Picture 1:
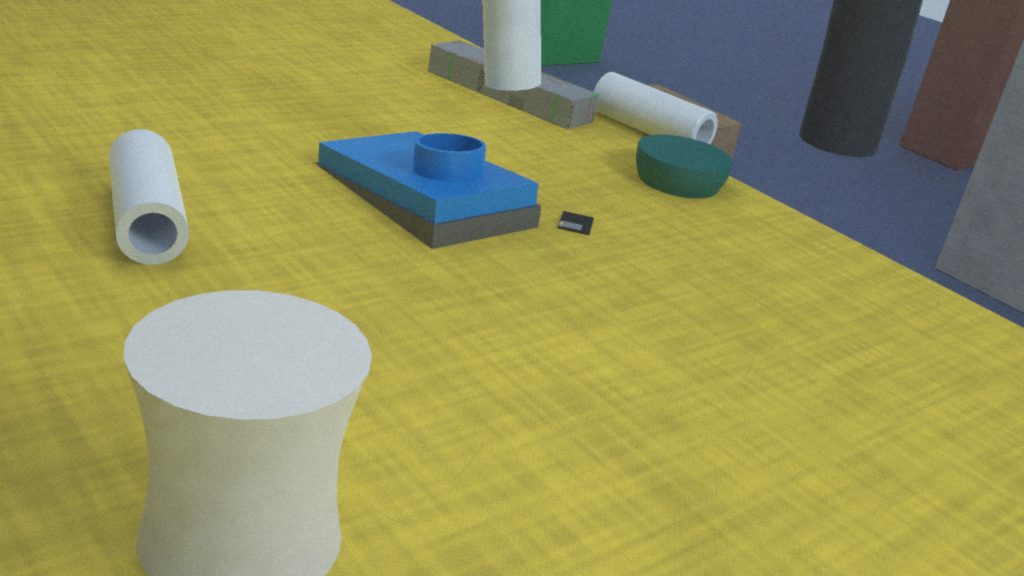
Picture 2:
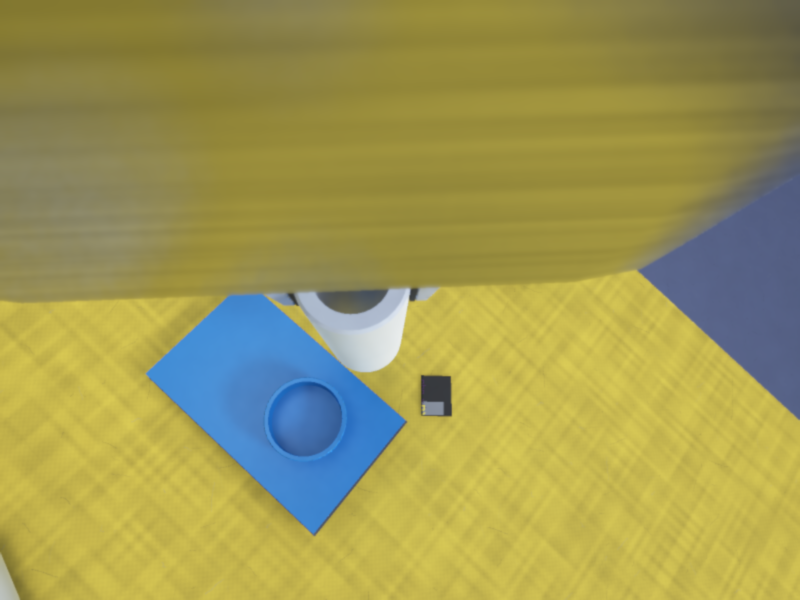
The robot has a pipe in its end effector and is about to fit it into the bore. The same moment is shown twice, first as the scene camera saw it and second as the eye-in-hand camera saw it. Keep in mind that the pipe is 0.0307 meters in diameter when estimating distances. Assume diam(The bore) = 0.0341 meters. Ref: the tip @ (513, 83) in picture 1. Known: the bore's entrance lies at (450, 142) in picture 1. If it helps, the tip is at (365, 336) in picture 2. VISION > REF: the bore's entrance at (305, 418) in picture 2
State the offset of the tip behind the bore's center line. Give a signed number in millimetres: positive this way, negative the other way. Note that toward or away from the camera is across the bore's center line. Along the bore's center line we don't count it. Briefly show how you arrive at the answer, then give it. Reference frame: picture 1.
Tip at (513, 83), bore at (450, 142)
Gap along the axis ≈ 28.7 mm
Pushed straight in, it lands at (508, 134)
Its miss has a component of 12.9 px away from the viewer
Scale that way ≈ 0.47 px/mm
Offset = 12.9 / 0.47 = 27.4 mm
Final answer: +27.4
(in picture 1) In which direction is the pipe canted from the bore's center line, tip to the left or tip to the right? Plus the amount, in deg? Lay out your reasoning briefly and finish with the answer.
Tip at (513, 83)
30 mm back along its center line: (512, 28)
If it were straight, that would be at (517, 27)
The difference has a component of 5.9 px to the left
At about 1.86 px/mm, that's 5.9 / 1.86 = 3.2 mm
Its back end leans asin(3.2 / 30) = 6° that way, so its tip points to the right
Final answer: right, 6 deg
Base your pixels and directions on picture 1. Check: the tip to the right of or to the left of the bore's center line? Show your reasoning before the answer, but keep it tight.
Tip at (513, 83), bore at (450, 142)
Gap along the axis ≈ 28.7 mm
Pushed straight in, it lands at (508, 134)
Its miss has a component of 57.1 px to the right
Scale that way ≈ 1.83 px/mm
Offset = 57.1 / 1.83 = 31.2 mm
Final answer: right
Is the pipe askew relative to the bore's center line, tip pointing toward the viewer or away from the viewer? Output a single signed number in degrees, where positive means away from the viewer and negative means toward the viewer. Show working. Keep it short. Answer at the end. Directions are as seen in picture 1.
If it were straight, the pipe would be seen about 78° from end-on
It's seen about 75° from end-on
Its back end leans 78 - 75 = 3° toward the viewer, so its tip points away from the viewer
Final answer: +3
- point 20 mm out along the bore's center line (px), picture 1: (453, 105)
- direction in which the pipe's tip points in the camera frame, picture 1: [0.02, 0.90, 0.43]
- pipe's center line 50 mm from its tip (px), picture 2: (359, 309)
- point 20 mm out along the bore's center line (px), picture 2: (302, 414)
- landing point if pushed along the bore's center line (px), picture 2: (362, 350)
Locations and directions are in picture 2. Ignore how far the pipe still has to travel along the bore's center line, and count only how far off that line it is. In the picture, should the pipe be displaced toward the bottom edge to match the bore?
Yes
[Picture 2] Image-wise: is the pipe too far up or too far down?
Too far up
